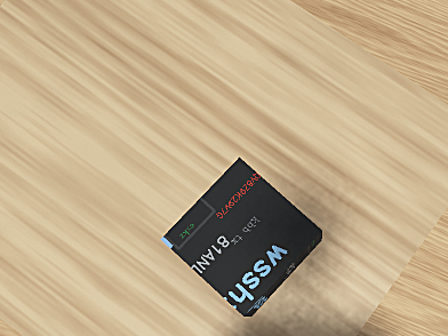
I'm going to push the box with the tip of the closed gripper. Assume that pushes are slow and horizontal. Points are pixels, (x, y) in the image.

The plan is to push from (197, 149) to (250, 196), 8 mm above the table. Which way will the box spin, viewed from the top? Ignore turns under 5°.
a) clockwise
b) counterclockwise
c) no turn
a
